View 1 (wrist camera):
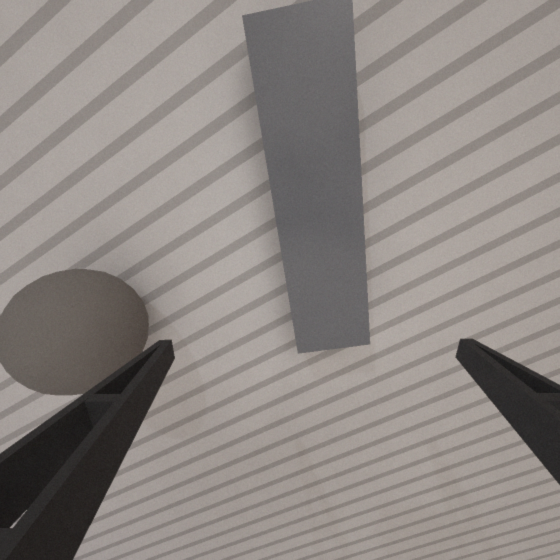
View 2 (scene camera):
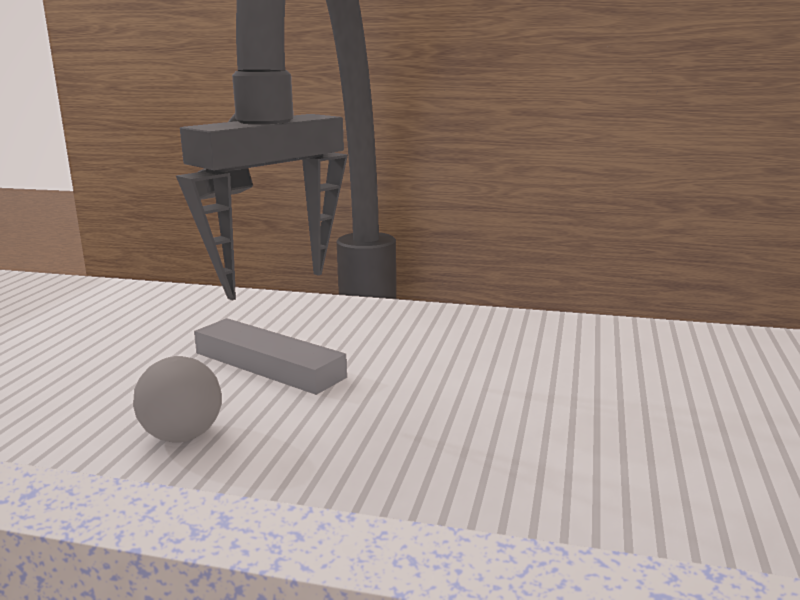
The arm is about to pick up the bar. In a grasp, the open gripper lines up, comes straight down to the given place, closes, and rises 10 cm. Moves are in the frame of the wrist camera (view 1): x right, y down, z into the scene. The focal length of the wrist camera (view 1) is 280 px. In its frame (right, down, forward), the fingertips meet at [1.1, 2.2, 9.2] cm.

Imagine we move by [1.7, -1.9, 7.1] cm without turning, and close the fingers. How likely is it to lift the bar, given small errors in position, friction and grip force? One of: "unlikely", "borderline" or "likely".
likely

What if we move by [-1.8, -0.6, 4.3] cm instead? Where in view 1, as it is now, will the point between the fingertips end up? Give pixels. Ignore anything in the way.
[265, 313]

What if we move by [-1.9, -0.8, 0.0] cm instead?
[257, 325]
